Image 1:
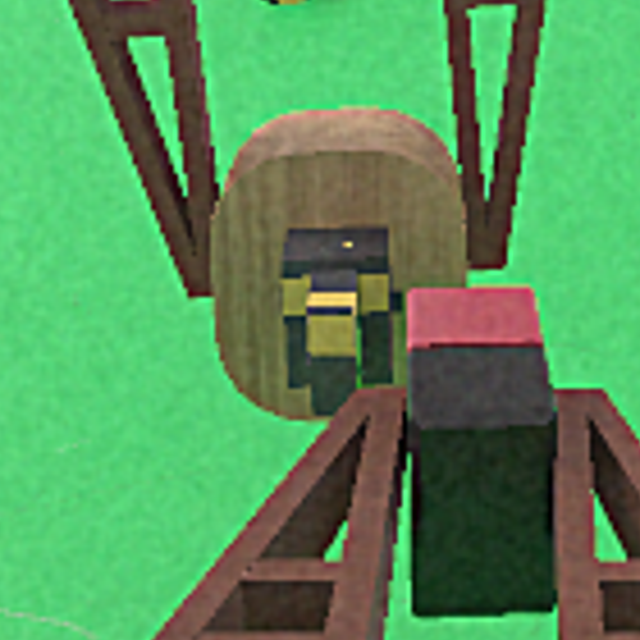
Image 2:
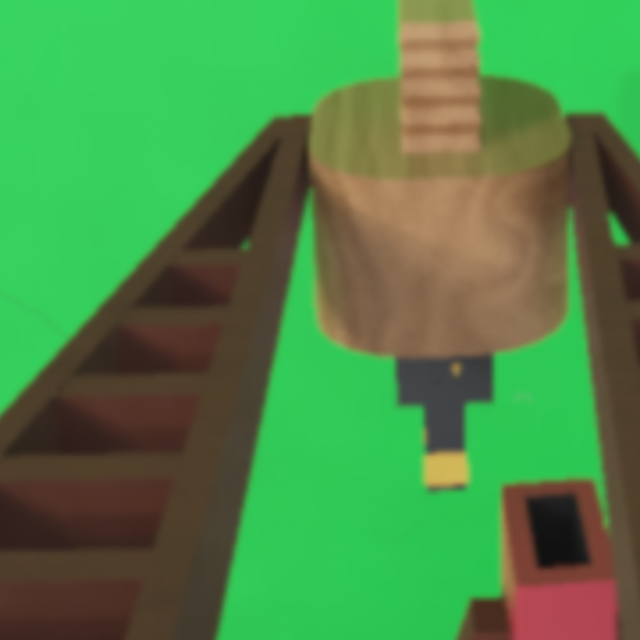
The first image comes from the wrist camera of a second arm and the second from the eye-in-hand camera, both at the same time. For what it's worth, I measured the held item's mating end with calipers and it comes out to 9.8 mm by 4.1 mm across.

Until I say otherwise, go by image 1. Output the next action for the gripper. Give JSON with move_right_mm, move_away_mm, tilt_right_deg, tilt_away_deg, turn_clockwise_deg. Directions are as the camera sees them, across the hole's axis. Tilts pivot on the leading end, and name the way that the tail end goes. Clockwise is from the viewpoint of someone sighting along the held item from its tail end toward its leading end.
{"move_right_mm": 11.5, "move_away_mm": -1.9, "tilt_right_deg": 0, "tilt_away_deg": -3, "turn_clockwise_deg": -1}
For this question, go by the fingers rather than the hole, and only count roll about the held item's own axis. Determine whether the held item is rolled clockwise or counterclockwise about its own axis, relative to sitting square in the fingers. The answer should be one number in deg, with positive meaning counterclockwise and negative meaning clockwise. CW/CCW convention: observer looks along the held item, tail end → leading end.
3
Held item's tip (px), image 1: [333, 364]
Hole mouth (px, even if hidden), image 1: [471, 379]
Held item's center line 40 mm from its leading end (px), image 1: [346, 227]
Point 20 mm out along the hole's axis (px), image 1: [463, 289]
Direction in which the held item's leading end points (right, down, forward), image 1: [0.07, 0.24, -0.97]
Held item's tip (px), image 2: [444, 463]
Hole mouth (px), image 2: [557, 529]
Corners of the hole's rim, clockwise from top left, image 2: [525, 497], [574, 493], [590, 563], [538, 568]
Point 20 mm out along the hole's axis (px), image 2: [558, 362]
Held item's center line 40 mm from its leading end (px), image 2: [438, 96]
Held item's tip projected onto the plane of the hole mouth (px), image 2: [445, 526]
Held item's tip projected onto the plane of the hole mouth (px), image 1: [330, 402]
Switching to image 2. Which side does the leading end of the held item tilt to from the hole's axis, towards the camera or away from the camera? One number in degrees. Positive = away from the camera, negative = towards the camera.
-3
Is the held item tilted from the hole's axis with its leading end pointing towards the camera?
Yes
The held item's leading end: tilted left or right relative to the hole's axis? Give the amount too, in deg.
0 degrees
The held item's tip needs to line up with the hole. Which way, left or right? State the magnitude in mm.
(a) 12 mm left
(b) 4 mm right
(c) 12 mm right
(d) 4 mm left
c
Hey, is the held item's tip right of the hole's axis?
No
